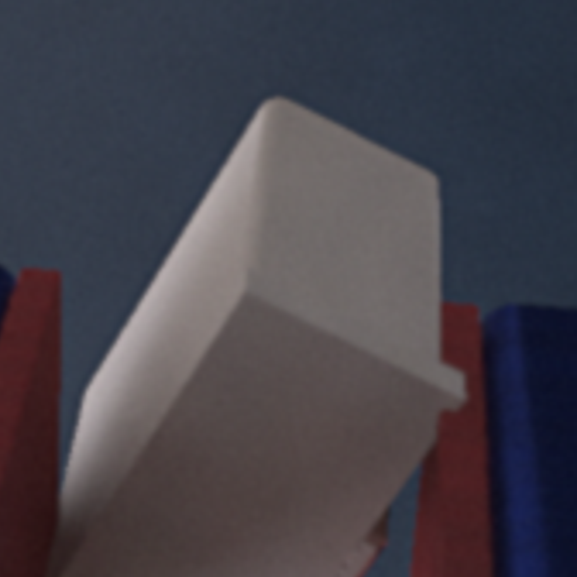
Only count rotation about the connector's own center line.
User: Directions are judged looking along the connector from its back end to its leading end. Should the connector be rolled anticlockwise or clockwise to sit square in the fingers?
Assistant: Anticlockwise

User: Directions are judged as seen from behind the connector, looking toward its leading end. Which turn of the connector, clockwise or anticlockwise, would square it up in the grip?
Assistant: Anticlockwise

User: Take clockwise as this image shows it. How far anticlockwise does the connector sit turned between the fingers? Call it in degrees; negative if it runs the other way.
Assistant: -25

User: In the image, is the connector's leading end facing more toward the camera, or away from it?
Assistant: Away
